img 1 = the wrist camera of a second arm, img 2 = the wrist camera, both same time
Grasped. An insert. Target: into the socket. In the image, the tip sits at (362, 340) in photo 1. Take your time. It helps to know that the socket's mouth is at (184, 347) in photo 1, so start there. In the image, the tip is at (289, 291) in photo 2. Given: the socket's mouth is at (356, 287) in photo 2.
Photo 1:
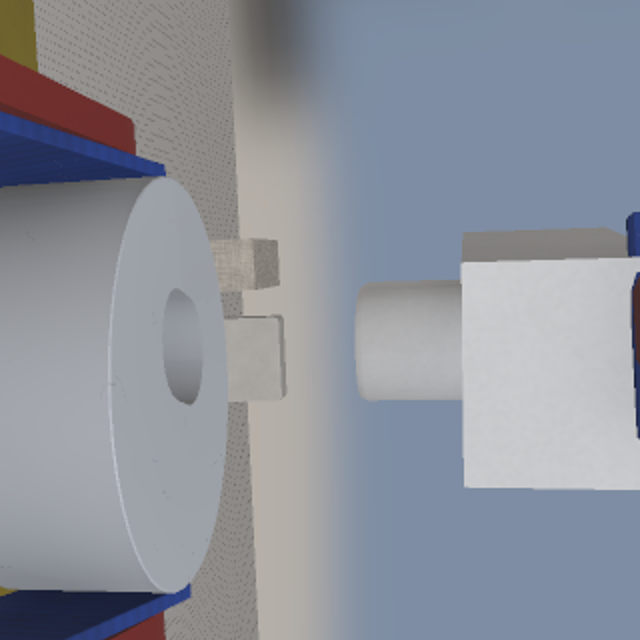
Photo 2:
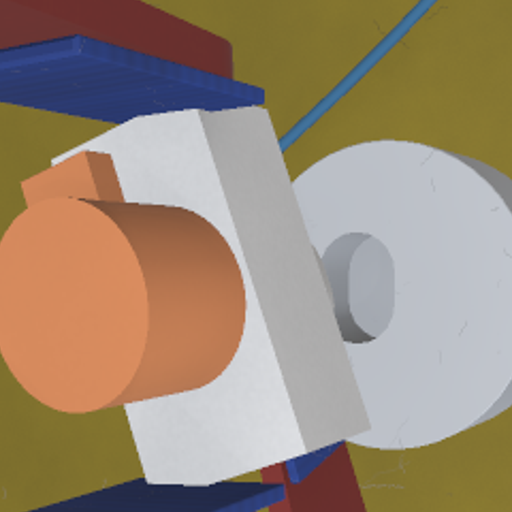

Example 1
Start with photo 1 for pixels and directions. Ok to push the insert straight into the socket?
Not yet. Twist the insert 20.2 deg clockwise, as seen from its back end. Then slide it straight in.
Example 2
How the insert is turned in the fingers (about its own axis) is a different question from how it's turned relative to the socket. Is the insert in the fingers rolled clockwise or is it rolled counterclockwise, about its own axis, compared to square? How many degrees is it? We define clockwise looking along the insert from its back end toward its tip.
counterclockwise, 16.6 deg
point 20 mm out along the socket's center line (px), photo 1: (343, 343)
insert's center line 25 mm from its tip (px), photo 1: (579, 337)
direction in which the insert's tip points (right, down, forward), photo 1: [-0.98, 0.01, 0.21]
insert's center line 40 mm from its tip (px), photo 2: (123, 301)
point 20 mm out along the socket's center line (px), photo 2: (299, 290)
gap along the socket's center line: 22.3 mm
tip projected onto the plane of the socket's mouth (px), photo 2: (354, 288)
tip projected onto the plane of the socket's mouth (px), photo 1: (184, 345)
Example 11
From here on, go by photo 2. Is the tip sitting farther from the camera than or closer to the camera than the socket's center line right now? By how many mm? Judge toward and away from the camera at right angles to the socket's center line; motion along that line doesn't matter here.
farther, 0.3 mm
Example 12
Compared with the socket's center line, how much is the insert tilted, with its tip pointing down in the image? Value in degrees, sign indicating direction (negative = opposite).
-0.3
